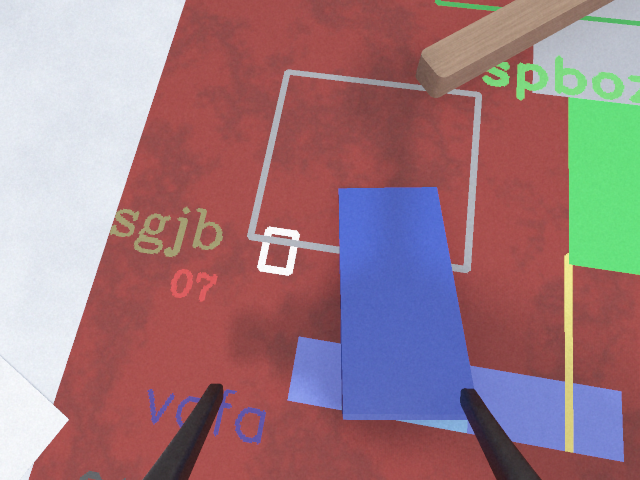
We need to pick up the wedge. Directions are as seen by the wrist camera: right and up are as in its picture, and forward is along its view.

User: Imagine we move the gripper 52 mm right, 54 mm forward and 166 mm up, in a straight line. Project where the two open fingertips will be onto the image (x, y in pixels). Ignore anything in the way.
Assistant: (353, 15) and (529, 13)

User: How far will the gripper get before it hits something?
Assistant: All the way

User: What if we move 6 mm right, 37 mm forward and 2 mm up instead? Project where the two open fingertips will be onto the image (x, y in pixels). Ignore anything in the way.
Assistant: (254, 356) and (444, 359)

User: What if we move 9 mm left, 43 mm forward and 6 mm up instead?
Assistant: (226, 344) and (409, 346)

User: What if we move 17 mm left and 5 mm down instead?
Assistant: (175, 405) and (411, 410)

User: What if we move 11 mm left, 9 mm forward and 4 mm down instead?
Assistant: (201, 393) and (424, 398)

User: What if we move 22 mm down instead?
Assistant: (223, 451) and (460, 457)
